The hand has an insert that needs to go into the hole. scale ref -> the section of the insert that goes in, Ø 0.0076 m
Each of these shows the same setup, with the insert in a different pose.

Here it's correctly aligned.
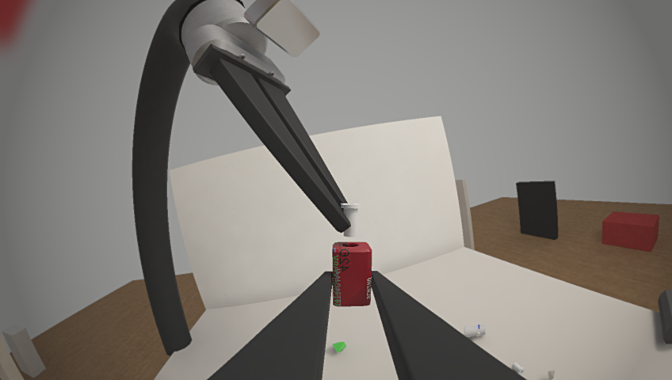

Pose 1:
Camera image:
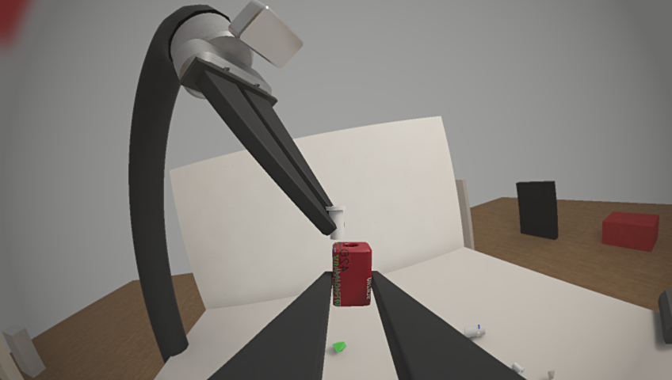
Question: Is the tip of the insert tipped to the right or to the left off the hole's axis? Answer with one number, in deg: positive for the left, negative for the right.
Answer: -3

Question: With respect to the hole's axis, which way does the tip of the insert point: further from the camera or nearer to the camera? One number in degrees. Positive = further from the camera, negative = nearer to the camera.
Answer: -4
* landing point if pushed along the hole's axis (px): [337, 246]

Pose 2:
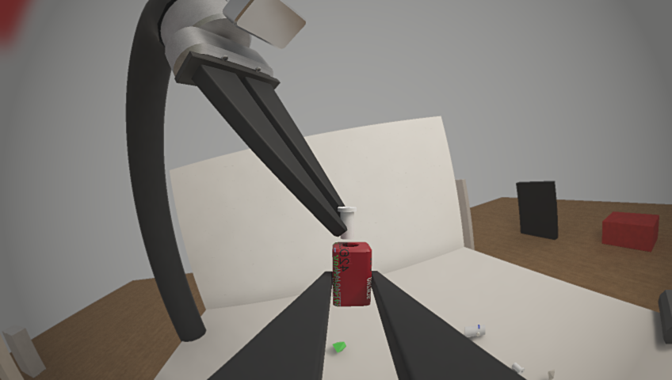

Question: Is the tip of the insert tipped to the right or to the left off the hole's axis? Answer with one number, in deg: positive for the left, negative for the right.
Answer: 0

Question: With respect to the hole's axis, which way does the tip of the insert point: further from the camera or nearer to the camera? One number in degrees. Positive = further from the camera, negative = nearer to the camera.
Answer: 0
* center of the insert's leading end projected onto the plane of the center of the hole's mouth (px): [347, 243]

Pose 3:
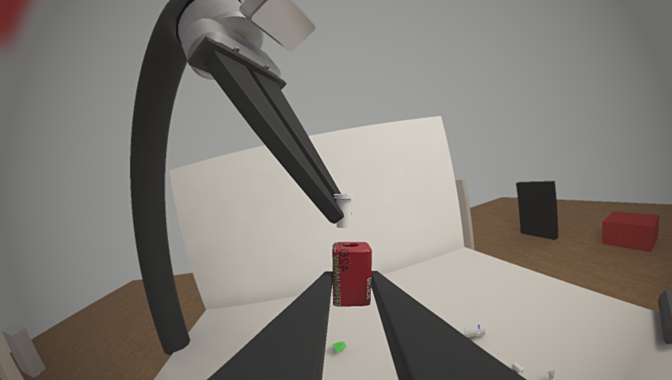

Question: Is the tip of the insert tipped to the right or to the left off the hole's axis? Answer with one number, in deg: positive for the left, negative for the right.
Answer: 0

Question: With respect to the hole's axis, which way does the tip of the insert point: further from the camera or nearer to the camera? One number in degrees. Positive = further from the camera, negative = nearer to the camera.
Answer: 0
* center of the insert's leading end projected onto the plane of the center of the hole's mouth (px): [343, 245]

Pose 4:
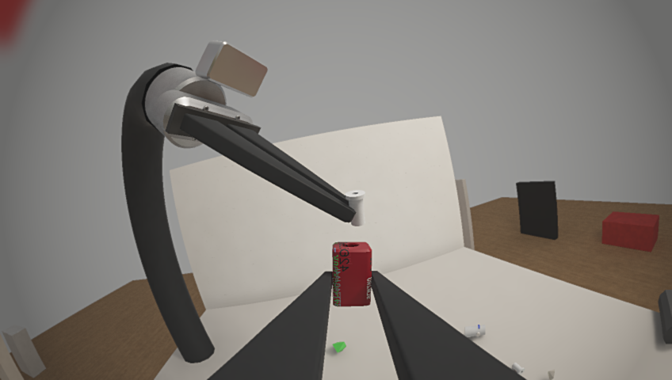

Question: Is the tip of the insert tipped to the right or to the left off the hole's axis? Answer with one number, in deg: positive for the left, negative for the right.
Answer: -6

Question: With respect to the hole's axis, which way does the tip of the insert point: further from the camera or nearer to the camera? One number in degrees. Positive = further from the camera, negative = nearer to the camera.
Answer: 17
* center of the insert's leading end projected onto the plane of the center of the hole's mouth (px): [358, 244]

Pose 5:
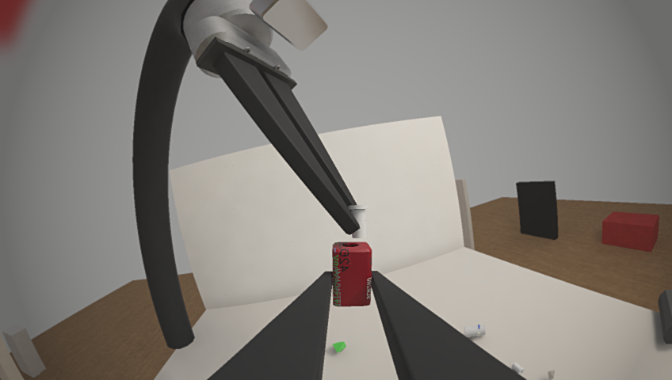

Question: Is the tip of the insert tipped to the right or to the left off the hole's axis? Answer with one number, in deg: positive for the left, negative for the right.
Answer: -2

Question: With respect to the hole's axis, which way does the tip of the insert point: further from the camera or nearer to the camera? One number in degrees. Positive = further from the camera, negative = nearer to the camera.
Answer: -6
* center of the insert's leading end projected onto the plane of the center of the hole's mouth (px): [359, 245]

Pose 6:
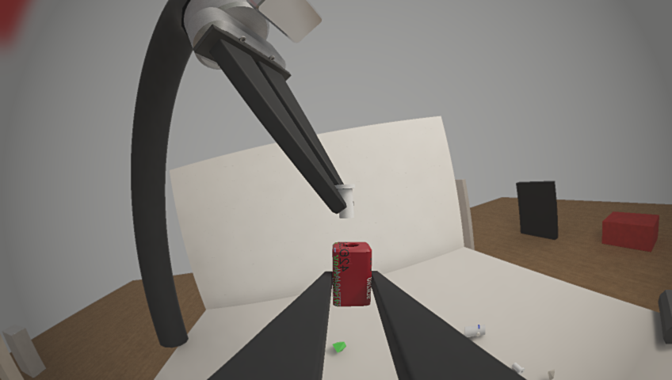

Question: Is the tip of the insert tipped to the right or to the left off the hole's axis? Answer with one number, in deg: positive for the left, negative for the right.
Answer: -3

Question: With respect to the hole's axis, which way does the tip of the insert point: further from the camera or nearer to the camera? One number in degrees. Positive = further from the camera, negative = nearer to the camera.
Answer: -1
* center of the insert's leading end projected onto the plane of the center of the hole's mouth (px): [346, 246]

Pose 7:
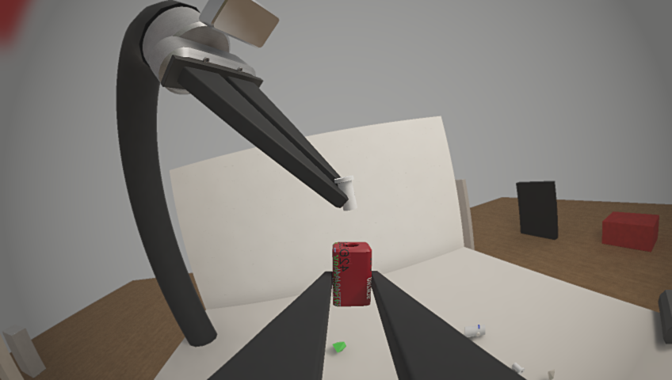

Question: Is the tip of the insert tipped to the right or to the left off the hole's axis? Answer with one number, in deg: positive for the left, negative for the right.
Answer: -12

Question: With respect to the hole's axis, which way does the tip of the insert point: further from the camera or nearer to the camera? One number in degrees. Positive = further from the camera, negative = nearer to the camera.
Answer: 5
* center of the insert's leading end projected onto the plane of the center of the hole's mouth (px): [350, 244]
